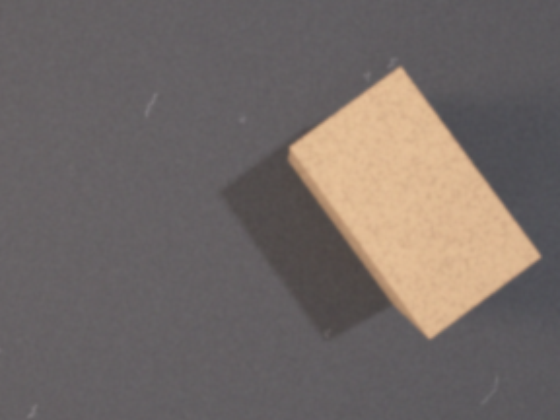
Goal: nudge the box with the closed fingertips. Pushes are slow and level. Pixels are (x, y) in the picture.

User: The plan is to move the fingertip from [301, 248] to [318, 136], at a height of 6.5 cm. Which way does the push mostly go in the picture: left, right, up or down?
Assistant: up

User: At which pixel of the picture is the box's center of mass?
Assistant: [396, 201]

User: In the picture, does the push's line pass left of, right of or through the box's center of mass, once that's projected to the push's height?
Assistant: Left of it

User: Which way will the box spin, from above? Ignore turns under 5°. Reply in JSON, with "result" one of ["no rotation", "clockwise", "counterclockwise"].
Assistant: {"result": "clockwise"}
